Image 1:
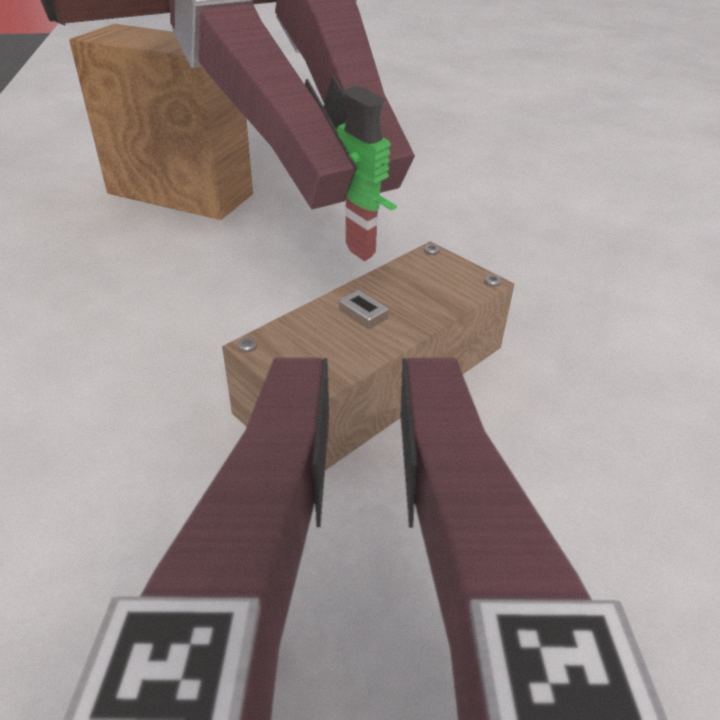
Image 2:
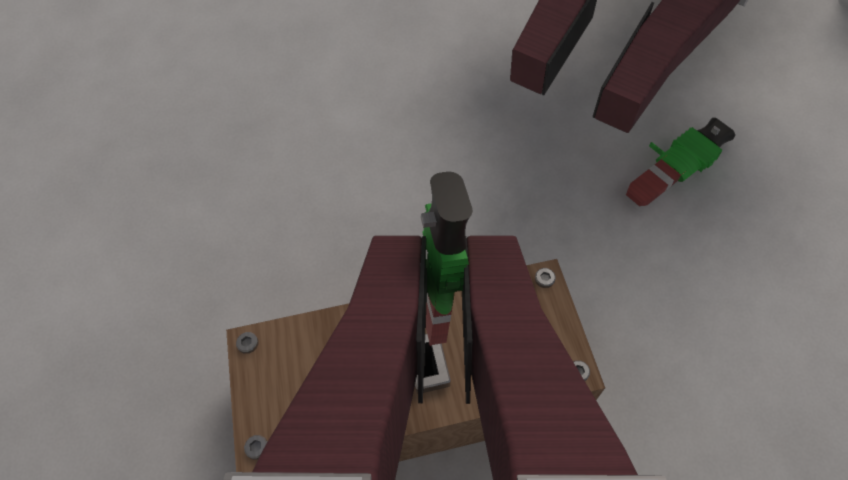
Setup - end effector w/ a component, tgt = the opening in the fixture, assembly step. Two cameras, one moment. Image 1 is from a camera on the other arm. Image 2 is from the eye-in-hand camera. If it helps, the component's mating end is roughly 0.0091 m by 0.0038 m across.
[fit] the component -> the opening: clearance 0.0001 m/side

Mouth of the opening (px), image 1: (363, 303)
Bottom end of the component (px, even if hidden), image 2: (433, 332)
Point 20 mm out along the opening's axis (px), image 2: (425, 330)
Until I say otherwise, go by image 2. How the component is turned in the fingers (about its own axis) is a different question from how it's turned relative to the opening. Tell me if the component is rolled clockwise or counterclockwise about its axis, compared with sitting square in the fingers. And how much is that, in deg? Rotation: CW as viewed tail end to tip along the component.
Counterclockwise, 13°
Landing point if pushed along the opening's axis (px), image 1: (359, 305)
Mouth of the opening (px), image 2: (427, 359)
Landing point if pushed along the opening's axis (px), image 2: (434, 359)
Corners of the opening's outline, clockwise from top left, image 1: (349, 299), (358, 295), (378, 307), (369, 312)
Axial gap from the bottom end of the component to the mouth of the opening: 18.5 mm
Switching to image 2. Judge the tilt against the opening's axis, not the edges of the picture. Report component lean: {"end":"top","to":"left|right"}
{"end":"top","to":"right"}
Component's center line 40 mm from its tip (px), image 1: (363, 129)
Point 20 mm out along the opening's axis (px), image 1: (365, 248)
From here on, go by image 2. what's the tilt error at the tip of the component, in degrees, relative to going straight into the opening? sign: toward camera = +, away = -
+7°
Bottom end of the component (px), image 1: (360, 254)
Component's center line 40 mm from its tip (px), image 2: (446, 227)
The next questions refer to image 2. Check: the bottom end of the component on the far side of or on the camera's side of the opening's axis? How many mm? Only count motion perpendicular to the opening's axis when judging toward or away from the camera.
Camera's side, 0.1 mm
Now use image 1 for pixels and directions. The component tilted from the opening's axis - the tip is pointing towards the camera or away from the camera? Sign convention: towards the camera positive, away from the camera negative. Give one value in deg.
-8
